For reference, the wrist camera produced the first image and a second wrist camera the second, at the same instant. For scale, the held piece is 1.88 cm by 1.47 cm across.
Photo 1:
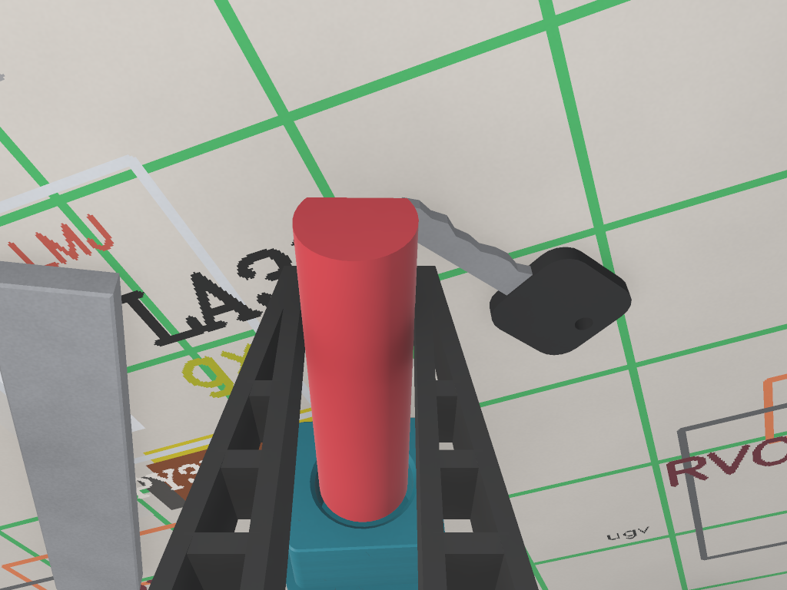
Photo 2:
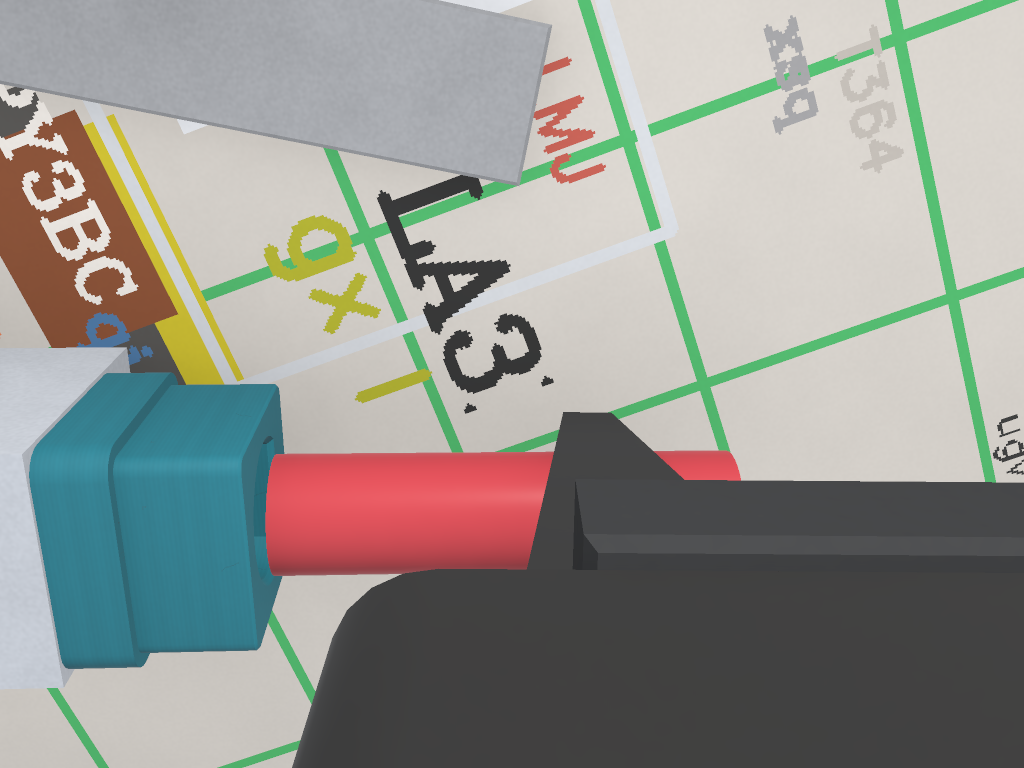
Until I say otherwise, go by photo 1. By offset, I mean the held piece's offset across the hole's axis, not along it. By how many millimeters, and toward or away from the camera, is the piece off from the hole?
1.6 mm toward the camera.
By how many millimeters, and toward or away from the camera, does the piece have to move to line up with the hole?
1.6 mm away from the camera.
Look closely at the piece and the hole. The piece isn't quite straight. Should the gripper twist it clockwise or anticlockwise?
anticlockwise
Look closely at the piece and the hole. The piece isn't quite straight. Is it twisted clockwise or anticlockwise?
clockwise
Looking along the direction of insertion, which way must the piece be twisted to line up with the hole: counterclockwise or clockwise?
counterclockwise
